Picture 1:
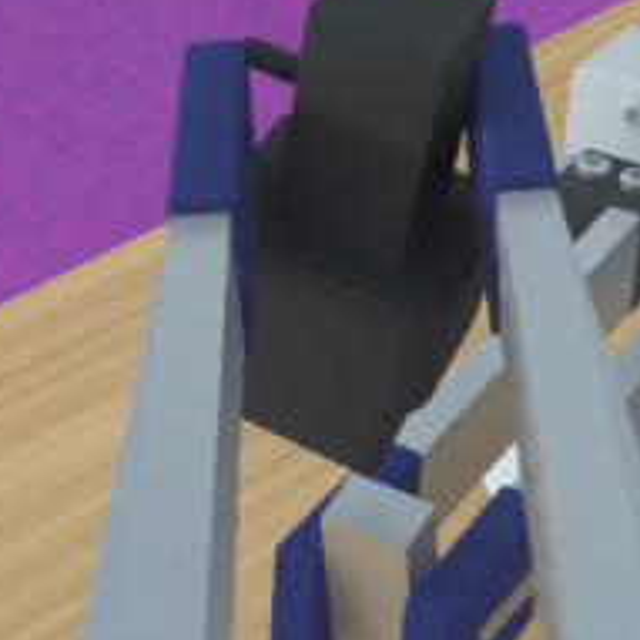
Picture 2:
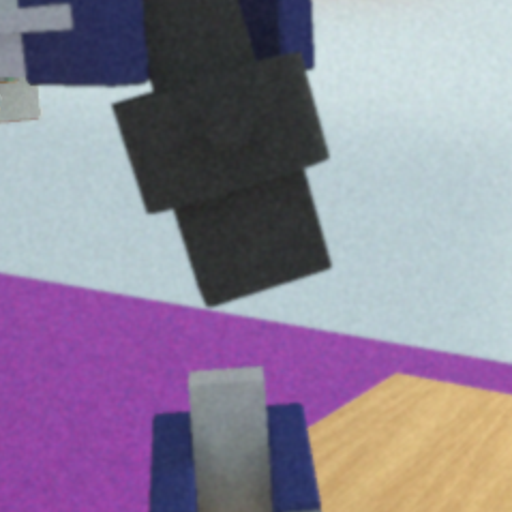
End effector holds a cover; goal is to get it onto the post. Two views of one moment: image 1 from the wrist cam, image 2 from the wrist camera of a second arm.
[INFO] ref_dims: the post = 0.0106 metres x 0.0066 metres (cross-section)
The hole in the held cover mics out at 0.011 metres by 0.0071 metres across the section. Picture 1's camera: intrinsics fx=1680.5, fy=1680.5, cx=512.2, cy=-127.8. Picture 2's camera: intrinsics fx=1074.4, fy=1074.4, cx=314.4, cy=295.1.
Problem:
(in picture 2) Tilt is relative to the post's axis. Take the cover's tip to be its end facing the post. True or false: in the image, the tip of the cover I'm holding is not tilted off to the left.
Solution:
True

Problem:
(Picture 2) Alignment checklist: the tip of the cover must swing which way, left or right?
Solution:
left

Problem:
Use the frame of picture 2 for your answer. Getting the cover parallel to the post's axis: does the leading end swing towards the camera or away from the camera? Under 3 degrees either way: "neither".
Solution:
neither

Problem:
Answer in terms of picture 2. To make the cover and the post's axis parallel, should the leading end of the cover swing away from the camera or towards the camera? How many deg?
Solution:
1 degree towards

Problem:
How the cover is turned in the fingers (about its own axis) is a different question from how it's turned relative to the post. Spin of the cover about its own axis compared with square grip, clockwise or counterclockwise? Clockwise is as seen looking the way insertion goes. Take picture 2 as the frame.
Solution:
clockwise

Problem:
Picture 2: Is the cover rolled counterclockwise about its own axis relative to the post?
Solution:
yes

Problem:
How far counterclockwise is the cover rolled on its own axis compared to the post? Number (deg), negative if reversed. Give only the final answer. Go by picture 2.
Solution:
+6

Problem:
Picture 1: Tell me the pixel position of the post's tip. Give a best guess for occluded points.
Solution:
(378, 510)

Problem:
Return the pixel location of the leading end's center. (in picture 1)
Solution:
(323, 397)

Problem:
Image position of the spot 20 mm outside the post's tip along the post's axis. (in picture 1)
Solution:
(367, 374)

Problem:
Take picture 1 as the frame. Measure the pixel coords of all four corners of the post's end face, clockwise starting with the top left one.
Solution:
(352, 472), (435, 505), (405, 550), (320, 516)

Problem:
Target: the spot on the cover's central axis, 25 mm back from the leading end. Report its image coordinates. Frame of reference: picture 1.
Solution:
(357, 232)

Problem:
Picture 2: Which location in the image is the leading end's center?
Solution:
(263, 279)

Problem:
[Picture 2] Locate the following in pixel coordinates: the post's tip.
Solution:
(226, 375)

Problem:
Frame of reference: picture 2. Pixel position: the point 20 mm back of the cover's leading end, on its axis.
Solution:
(221, 141)

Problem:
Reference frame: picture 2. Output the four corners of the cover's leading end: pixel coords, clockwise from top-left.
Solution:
(197, 288), (314, 251), (334, 268), (207, 310)

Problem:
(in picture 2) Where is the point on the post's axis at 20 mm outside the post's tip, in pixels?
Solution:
(216, 237)

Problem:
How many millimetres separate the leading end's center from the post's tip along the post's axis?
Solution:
13.8 mm

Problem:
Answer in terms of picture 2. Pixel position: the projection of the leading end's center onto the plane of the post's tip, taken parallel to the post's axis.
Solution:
(269, 373)

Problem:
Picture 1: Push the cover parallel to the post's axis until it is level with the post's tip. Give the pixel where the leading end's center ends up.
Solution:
(332, 488)

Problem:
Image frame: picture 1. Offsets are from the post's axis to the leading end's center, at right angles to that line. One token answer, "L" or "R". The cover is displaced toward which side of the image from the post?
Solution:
L

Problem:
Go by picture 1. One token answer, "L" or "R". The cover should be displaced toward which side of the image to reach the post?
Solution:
R
